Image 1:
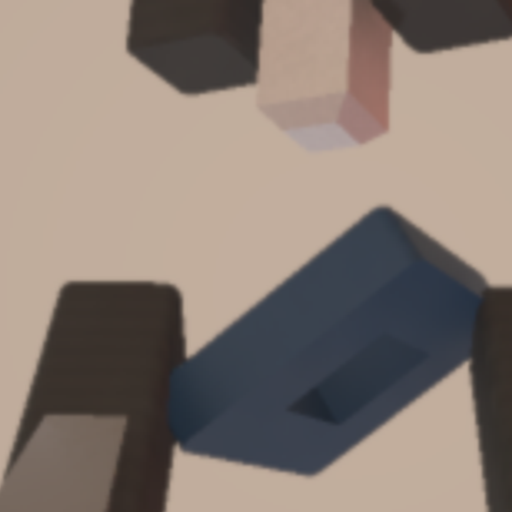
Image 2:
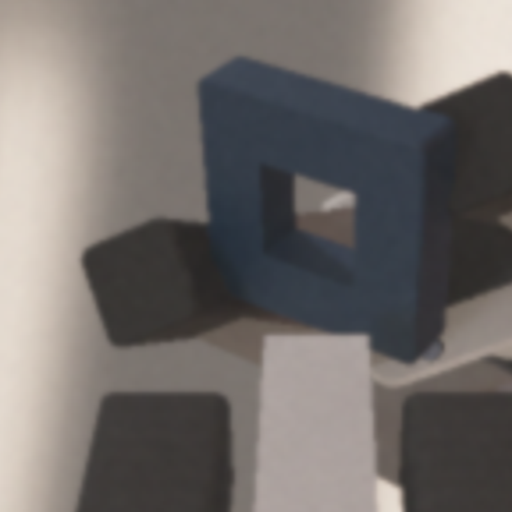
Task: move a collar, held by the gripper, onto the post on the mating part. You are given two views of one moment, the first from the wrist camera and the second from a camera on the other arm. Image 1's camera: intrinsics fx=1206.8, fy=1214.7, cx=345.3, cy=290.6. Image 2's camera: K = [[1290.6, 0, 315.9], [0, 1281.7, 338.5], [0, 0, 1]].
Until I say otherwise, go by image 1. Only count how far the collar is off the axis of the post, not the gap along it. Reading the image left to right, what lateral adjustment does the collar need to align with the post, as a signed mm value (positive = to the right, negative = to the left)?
-1.5 mm
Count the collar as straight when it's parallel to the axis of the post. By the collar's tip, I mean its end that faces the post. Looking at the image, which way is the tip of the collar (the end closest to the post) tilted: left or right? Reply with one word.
left
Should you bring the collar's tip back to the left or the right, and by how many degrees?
The right, 31°
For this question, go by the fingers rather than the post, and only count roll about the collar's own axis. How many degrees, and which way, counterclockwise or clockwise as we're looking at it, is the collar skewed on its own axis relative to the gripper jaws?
30 degrees counterclockwise
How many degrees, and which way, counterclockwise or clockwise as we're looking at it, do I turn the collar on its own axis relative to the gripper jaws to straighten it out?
30 degrees clockwise
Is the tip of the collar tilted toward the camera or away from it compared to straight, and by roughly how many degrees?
Away from the camera, 14°
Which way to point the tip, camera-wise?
Toward the camera.
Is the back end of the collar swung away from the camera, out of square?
No
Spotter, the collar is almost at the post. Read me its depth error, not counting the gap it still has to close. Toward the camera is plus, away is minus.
-4.9 mm
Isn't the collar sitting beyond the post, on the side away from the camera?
Yes
